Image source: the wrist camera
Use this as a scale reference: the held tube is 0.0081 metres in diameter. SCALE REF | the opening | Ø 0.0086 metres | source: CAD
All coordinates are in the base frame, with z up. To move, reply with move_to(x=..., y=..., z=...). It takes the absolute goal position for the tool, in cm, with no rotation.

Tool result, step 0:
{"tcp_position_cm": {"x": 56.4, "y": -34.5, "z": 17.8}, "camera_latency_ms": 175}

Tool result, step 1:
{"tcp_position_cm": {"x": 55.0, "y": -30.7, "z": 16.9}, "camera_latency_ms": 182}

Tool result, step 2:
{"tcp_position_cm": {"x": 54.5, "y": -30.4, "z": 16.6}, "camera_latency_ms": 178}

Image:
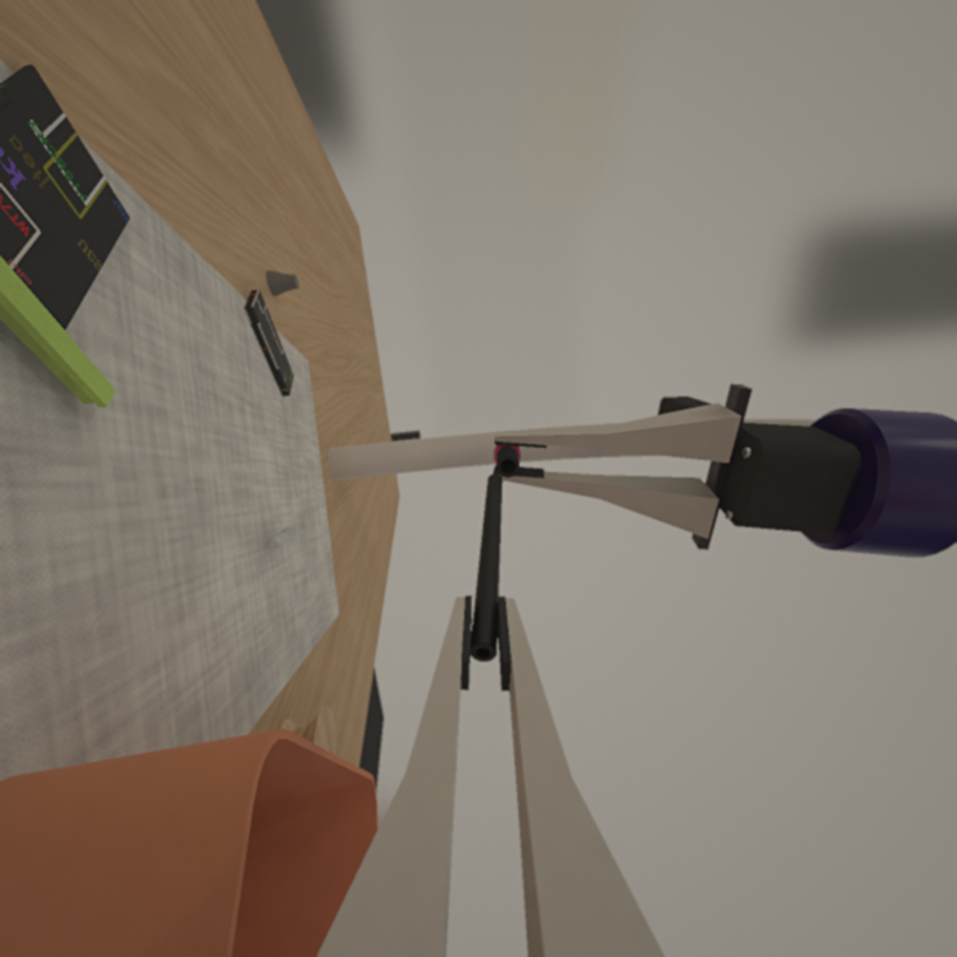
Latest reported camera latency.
178 ms

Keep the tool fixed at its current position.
move_to(x=54.5, y=-30.4, z=16.6)
